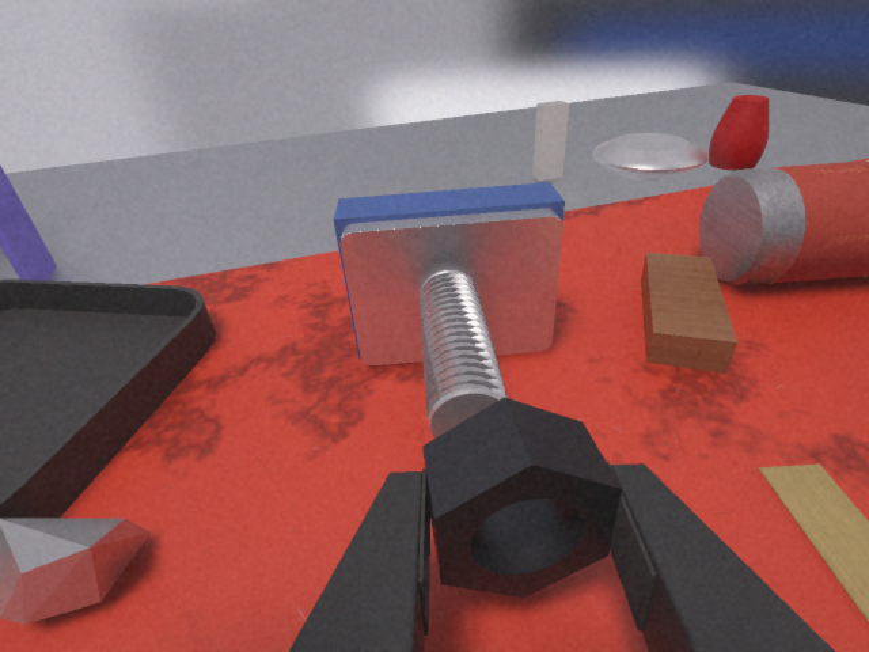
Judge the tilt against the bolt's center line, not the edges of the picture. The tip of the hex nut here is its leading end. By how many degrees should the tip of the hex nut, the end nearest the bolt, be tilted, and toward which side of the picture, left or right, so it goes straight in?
5° to the right
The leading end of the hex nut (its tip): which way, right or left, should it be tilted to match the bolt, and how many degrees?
Right, 5°
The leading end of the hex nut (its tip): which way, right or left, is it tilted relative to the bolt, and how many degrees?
Left, 5°
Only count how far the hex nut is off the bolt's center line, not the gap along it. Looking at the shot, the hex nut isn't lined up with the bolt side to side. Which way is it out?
Right
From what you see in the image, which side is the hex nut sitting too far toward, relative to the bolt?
The right
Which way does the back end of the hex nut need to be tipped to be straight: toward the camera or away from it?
The back end needs to be tipped away from the camera.
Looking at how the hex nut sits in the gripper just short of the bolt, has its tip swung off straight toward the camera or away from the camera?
Its tip has swung 3° away from the camera.
